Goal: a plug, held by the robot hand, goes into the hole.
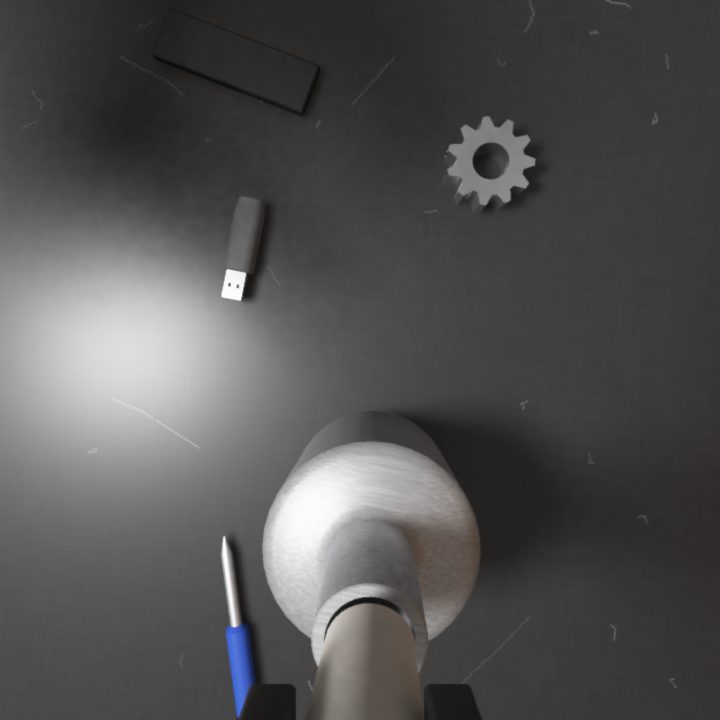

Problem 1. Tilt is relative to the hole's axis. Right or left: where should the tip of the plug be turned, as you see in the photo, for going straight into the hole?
left
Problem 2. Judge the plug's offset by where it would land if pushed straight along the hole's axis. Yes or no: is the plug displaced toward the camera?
Yes
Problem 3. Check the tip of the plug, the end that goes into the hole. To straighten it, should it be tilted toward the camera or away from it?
Away from it
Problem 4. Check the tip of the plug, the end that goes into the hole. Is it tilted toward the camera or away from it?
Toward the camera
